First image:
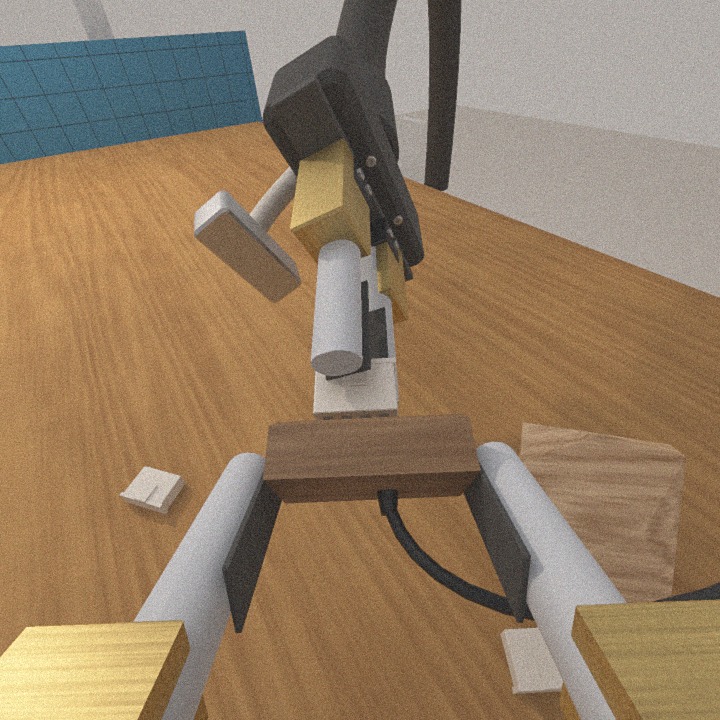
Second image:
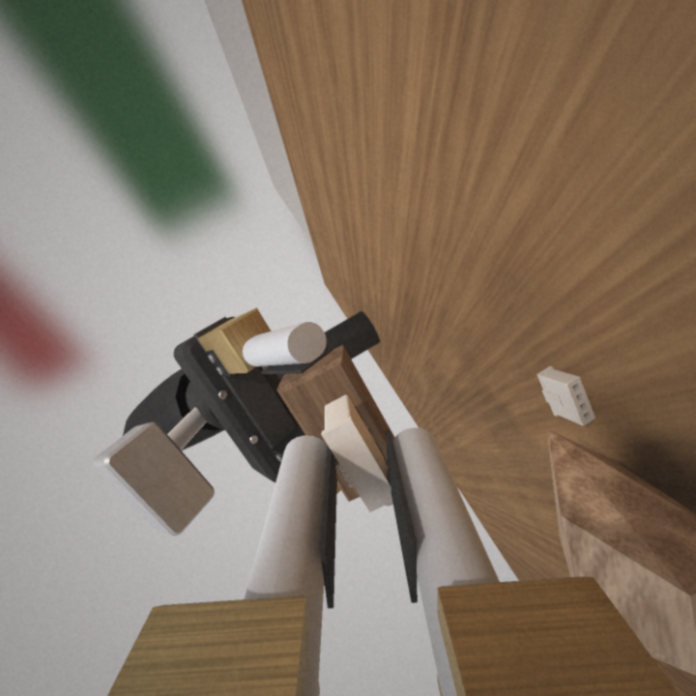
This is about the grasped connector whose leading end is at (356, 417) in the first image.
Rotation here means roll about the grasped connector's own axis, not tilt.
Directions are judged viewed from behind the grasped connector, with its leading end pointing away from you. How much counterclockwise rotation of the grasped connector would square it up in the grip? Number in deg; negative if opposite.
-24
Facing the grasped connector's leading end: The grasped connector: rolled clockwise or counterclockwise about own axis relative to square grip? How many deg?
Clockwise, 24°
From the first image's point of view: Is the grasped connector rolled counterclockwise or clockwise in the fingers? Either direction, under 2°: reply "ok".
Clockwise
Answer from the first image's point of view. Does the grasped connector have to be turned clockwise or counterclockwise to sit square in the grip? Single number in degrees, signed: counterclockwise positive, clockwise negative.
24
